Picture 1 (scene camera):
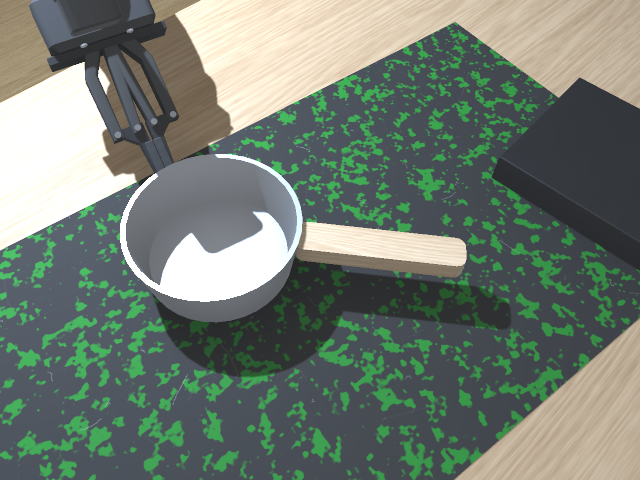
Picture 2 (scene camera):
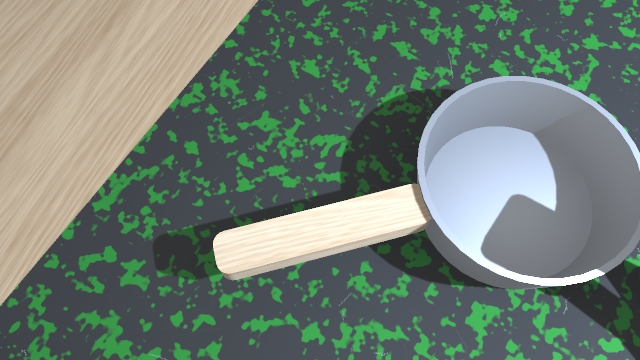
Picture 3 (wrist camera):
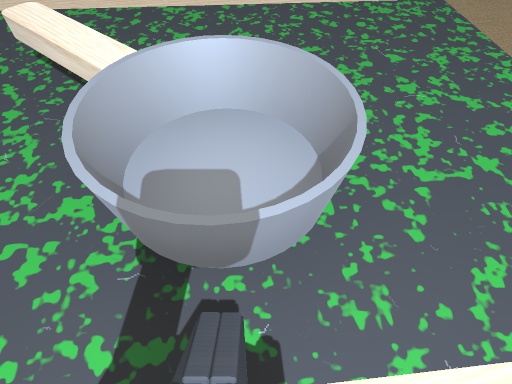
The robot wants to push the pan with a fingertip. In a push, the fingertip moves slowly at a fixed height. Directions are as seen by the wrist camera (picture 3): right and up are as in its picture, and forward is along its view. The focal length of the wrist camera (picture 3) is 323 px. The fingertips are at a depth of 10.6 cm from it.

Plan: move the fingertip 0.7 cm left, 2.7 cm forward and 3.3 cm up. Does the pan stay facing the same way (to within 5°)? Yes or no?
Yes
